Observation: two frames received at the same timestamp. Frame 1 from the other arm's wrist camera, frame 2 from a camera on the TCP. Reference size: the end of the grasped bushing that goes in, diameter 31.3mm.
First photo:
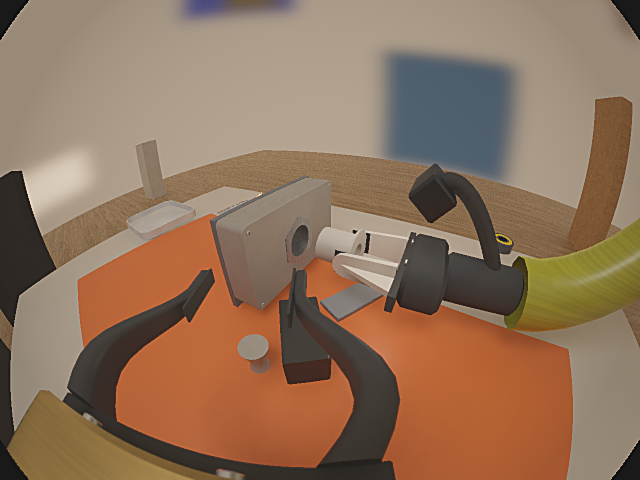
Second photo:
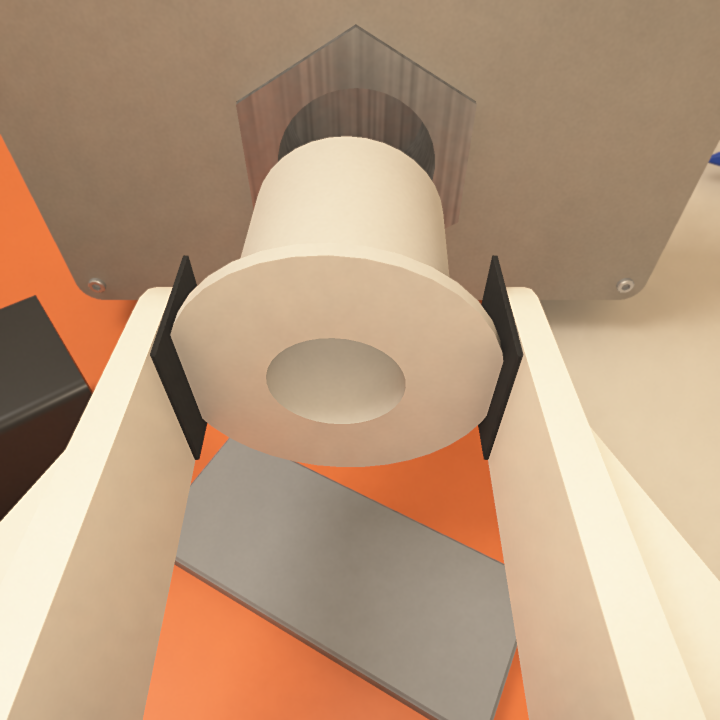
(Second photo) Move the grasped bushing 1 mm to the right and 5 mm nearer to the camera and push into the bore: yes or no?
No. That move goes the wrong way. Swing the grasped bushing's back end 2° to the right, pivoting on its leading end. Shift the grasped bushing 1 mm to the right and 5 mm further from the camera. Then guide it straight in.
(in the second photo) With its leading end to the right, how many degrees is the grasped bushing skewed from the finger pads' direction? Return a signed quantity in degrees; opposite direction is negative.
2
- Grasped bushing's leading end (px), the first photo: [324, 243]
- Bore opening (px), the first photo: [300, 240]
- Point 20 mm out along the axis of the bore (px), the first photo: [318, 245]
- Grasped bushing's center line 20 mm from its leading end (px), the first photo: [343, 248]
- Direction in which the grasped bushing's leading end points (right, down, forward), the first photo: [-0.86, -0.26, 0.44]
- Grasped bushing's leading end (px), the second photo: [349, 225]
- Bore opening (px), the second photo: [356, 168]
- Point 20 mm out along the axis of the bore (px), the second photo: [356, 225]
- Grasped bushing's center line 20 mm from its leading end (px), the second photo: [342, 308]
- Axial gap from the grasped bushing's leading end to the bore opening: 27 mm
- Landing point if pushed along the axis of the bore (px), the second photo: [351, 145]
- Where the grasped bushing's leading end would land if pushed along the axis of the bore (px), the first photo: [299, 236]
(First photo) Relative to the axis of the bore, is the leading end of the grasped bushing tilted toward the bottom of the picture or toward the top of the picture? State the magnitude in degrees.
2° up
